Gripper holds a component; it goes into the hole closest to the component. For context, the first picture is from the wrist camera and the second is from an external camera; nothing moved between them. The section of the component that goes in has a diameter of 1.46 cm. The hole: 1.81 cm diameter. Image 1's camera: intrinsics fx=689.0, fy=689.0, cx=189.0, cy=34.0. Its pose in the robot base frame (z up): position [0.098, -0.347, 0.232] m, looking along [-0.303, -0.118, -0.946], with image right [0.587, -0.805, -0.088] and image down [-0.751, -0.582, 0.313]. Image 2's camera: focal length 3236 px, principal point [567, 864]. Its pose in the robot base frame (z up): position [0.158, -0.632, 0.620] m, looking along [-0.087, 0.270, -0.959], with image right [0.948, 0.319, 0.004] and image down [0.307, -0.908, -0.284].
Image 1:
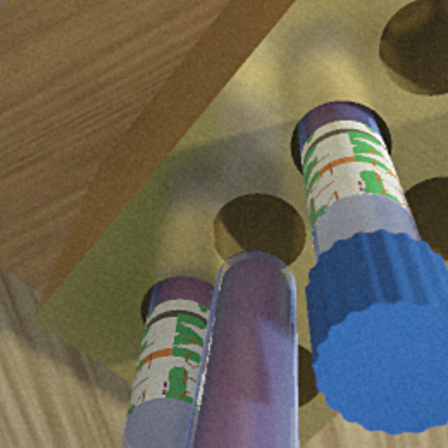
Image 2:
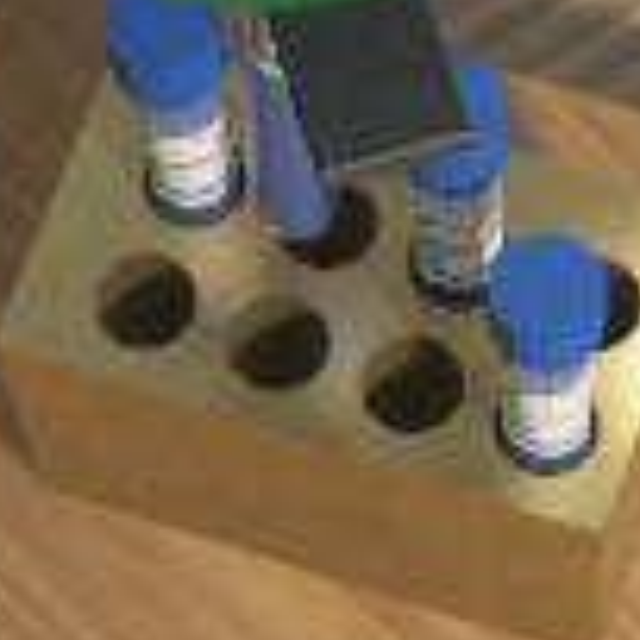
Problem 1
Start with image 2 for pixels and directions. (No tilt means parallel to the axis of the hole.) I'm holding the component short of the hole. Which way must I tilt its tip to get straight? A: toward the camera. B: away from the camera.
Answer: B
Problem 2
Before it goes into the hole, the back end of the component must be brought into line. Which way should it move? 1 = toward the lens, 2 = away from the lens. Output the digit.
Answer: 1
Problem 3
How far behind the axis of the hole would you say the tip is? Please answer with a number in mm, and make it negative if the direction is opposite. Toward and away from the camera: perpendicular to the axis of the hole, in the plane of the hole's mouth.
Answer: -0.3
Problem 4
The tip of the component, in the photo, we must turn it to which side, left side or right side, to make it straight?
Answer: right
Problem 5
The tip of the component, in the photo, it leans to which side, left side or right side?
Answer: left
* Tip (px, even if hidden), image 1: [255, 284]
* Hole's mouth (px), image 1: [258, 234]
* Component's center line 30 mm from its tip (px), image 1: [245, 403]
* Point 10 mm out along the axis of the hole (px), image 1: [258, 267]
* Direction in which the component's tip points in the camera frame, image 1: [0.14, -0.21, 0.97]
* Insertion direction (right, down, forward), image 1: [0.09, -0.31, 0.95]
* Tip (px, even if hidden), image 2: [292, 205]
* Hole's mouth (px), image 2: [326, 221]
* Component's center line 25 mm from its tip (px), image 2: [293, 121]
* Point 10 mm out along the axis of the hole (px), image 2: [322, 193]
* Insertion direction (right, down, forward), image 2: [0.00, 0.28, 0.96]
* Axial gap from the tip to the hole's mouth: 7.8 mm
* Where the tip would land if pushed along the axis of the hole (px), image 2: [296, 227]
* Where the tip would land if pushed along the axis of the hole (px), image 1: [255, 257]
